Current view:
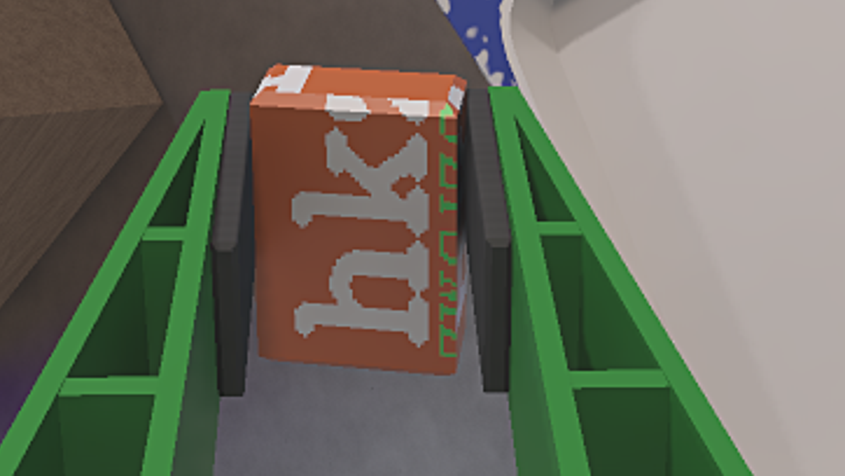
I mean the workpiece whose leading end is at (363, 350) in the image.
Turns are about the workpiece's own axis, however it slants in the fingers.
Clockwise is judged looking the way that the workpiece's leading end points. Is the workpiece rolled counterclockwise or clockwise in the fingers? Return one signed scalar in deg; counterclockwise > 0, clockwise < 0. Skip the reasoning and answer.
-10
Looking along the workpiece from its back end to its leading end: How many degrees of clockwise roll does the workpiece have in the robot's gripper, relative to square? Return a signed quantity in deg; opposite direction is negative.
10
